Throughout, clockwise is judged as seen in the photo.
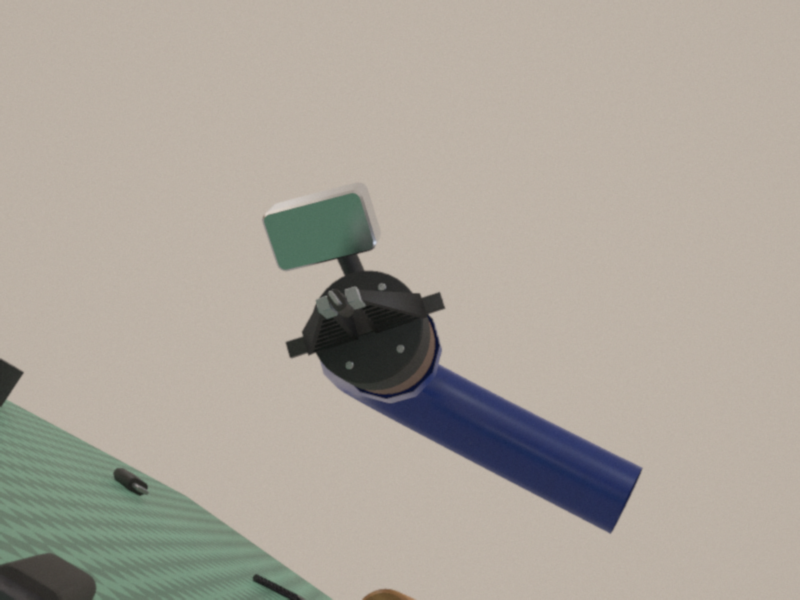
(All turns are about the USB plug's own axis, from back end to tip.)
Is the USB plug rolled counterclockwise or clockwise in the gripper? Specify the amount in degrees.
18° counterclockwise
